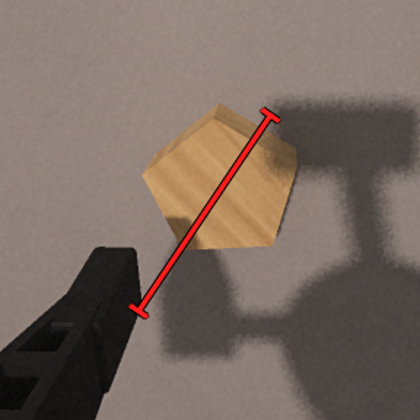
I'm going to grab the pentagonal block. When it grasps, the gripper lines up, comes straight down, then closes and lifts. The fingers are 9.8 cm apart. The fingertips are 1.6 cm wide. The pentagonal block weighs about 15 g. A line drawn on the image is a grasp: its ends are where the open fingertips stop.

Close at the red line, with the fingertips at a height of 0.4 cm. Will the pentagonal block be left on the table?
No
